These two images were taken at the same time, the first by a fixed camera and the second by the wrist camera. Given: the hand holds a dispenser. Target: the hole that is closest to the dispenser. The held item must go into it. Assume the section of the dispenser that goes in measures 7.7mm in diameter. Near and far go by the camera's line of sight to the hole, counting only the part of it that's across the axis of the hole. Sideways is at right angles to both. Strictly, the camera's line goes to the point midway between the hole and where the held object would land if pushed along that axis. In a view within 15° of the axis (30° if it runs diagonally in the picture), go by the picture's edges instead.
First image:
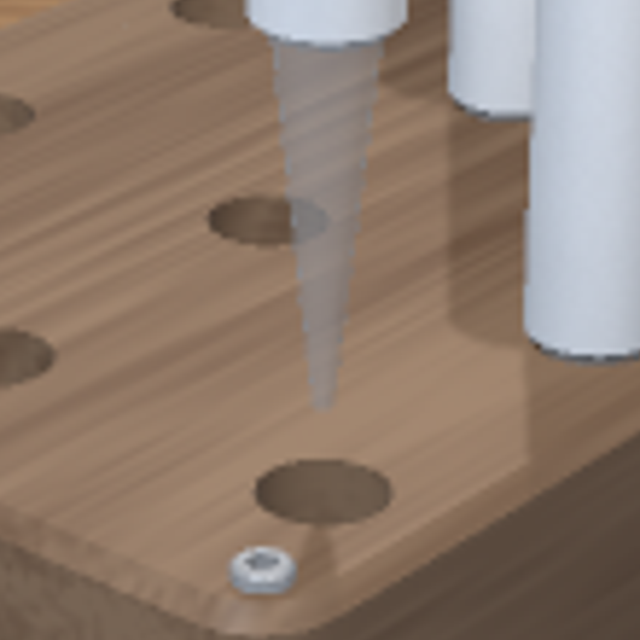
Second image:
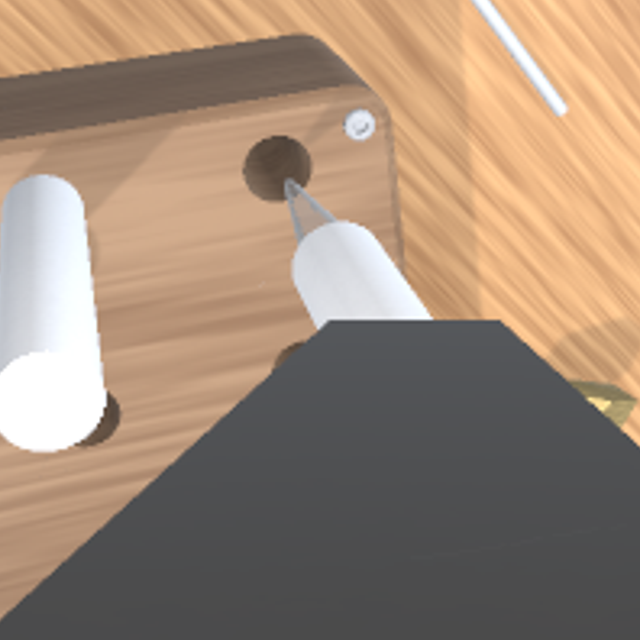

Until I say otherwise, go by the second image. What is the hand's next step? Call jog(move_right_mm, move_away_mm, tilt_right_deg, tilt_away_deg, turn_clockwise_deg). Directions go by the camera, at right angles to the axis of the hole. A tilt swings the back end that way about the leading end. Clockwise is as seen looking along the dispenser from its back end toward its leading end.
jog(-0.3, 0.0, 0, 0, 0)
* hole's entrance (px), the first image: [323, 491]
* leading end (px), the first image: [322, 405]
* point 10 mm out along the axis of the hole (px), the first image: [325, 368]
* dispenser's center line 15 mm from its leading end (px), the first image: [324, 213]
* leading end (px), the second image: [289, 184]
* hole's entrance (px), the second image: [277, 169]
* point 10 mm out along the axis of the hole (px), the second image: [291, 191]
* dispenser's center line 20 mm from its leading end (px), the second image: [319, 235]
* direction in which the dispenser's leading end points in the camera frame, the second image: [-0.27, -0.33, 0.90]
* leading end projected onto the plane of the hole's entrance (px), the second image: [279, 168]
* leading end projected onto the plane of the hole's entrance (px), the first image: [321, 493]
